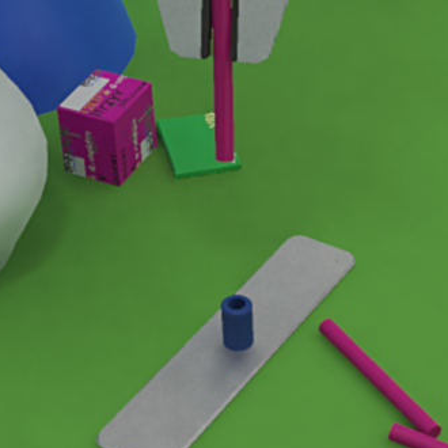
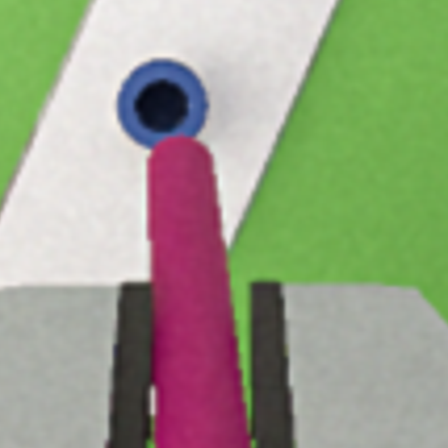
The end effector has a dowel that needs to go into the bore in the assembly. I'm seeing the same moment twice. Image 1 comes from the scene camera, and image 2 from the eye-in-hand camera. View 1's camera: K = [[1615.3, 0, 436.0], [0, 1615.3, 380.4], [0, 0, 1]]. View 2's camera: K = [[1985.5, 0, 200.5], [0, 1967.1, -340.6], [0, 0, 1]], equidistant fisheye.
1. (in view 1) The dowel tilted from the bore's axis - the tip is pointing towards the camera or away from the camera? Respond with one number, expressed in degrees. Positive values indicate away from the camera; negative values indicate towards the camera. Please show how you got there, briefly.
Tip at (224, 159)
30 mm back along its center line: (222, 31)
If it were straight, that would be at (219, 46)
The difference has a component of 19.5 px away from the camera
At about 2.34 px/mm, that's 19.5 / 2.34 = 8.3 mm
Its tail end leans asin(8.3 / 30) = 16° that way, so its tip points towards the camera
Answer: -16
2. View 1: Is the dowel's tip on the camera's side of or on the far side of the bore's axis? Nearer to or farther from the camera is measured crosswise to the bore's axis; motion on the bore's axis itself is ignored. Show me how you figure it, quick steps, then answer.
Tip at (224, 159), bore at (236, 303)
Gap along the axis ≈ 42.1 mm
Pushed straight in, it lands at (231, 297)
Its miss has a component of 5.9 px away from the camera
Scale that way ≈ 2.55 px/mm
Offset = 5.9 / 2.55 = 2.3 mm
Answer: Far side
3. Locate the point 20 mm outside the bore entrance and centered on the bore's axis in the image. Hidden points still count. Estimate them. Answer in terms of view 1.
(233, 240)
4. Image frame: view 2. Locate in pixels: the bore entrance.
(161, 106)
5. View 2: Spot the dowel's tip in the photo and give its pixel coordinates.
(180, 168)
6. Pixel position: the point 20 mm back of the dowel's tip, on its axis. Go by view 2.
(190, 294)
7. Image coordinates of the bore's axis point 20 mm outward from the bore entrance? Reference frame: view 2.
(160, 118)
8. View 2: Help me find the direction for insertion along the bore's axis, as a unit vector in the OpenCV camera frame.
[-0.01, 0.18, 0.98]
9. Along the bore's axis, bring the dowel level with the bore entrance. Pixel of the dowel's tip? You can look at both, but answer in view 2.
(179, 130)
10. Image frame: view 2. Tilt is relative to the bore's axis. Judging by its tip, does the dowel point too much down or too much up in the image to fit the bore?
up
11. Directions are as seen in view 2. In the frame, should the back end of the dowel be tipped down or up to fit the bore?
up
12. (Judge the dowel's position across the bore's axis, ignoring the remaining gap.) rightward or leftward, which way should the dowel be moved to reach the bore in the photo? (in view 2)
leftward
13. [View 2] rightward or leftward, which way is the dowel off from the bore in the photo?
rightward
